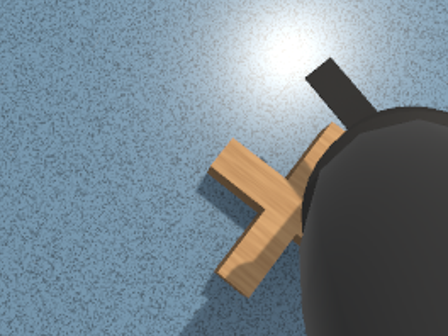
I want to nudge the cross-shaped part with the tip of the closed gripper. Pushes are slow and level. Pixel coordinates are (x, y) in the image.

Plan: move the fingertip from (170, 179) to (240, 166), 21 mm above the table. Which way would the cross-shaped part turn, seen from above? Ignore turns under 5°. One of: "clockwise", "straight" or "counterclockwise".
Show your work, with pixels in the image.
In the image, it goes mostly right.
The center of mass is at (287, 208).
The push's line passes above the center of mass.
Pushing right, above the center of mass, turns it clockwise.
Answer: clockwise
